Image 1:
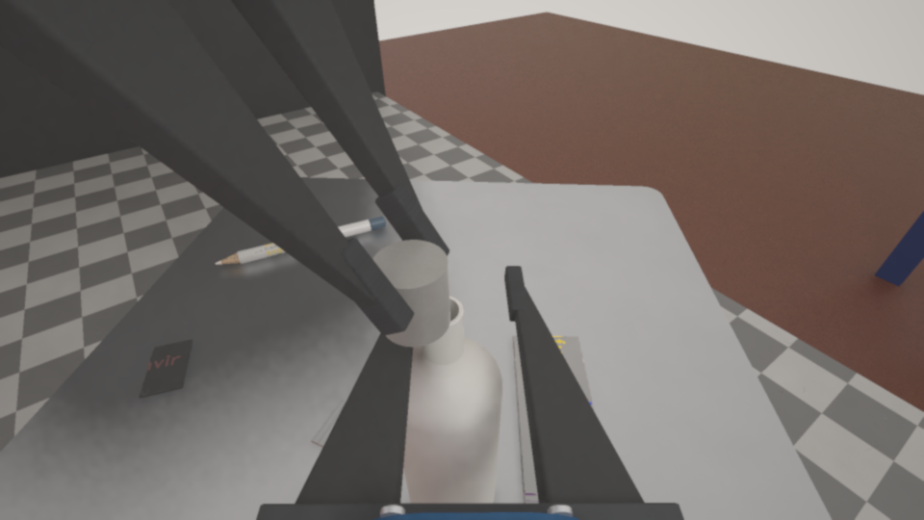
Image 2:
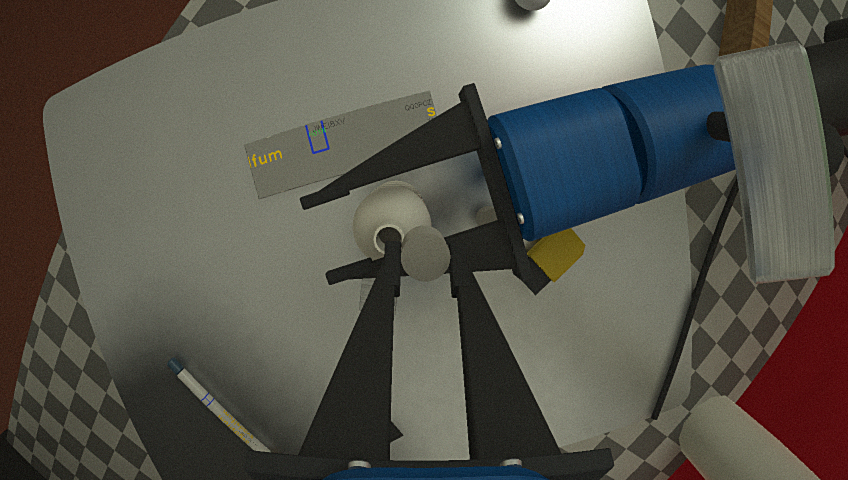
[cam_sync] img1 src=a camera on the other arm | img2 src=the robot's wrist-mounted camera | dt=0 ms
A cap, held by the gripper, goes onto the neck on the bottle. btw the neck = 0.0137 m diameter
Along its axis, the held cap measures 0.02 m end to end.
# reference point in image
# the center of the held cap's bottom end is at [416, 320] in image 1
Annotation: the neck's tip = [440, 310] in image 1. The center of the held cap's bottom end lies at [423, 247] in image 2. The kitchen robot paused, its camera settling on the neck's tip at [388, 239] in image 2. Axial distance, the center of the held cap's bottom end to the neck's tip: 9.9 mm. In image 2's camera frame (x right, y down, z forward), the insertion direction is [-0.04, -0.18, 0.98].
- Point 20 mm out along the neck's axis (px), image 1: [437, 258]
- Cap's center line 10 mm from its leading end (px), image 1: [413, 293]
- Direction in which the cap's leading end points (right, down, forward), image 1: [0.01, 0.77, 0.64]
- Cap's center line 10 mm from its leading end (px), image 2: [424, 252]
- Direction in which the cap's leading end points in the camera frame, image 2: [-0.04, -0.18, 0.98]
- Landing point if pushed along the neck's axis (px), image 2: [422, 242]
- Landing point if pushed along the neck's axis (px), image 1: [419, 345]
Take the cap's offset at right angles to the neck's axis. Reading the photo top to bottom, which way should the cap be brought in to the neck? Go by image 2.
Toward the top
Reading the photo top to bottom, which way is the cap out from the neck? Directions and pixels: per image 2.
Toward the bottom
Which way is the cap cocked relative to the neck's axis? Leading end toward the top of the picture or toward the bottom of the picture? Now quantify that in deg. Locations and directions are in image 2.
0 degrees
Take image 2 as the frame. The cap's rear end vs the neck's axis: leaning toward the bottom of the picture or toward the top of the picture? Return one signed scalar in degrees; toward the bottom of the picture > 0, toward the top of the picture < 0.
0
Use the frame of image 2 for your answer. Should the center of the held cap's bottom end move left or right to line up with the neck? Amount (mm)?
14.6 mm left
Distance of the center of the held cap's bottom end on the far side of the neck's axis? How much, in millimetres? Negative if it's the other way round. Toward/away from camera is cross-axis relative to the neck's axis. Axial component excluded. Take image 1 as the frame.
-12.8
